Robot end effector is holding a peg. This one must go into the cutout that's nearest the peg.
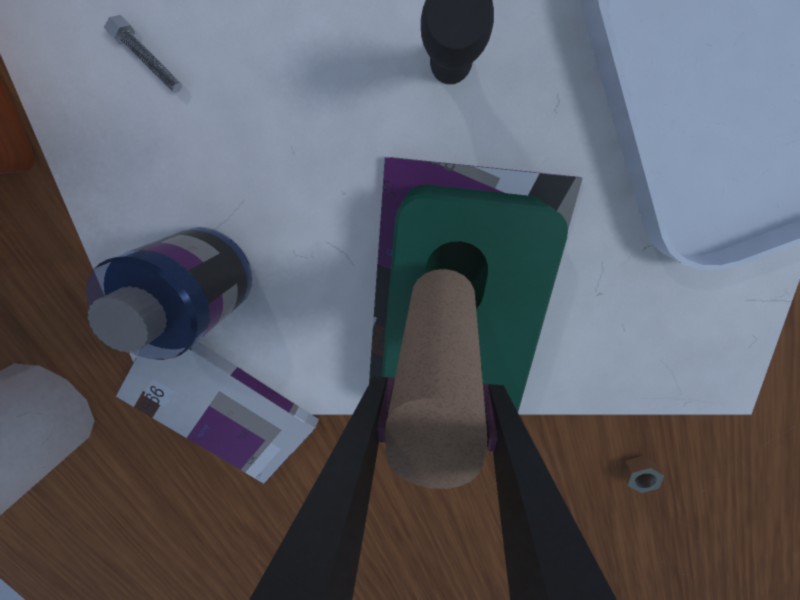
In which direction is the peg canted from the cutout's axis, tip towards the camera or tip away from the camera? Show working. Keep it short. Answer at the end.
If it were straight, the peg would be seen about 25° from end-on
It's seen about 32° from end-on
Its tail end leans 32 - 25 = 7° away from the camera, so its tip points towards the camera
So: towards

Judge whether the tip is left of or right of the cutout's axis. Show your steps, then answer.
Tip at [442, 307], cutout at [454, 281]
Gap along the axis ≈ 9.6 mm
Pushed straight in, it lands at [442, 298]
Its miss has a component of 13.4 px left
Scale that way ≈ 2.23 px/mm
Offset = 13.4 / 2.23 = 6.0 mm
So: left

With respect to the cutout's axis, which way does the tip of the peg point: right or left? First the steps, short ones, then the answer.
Tip at [442, 307]
50 mm back along its center line: [437, 388]
If it were straight, that would be at [442, 374]
The difference has a component of 5.9 px left
At about 3.17 px/mm, that's 5.9 / 3.17 = 1.9 mm
Its tail end leans asin(1.9 / 50) = 2° that way, so its tip points right
So: right

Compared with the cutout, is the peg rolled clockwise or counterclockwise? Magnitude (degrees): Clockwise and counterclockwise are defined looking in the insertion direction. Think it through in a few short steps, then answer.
Across its tip, its midline runs from [411, 305] to [473, 309]
Matched to the cutout, that would run from [411, 303] to [473, 311]
So it's rolled about 5° counterclockwise
So: counterclockwise, 5°

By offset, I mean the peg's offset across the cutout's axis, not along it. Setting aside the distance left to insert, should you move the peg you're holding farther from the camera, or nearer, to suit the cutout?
Nearer

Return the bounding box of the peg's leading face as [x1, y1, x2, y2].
[411, 269, 474, 340]

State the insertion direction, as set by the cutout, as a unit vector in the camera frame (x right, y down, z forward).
[0.10, -0.40, 0.91]

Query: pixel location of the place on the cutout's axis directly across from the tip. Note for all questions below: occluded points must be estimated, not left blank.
[455, 289]
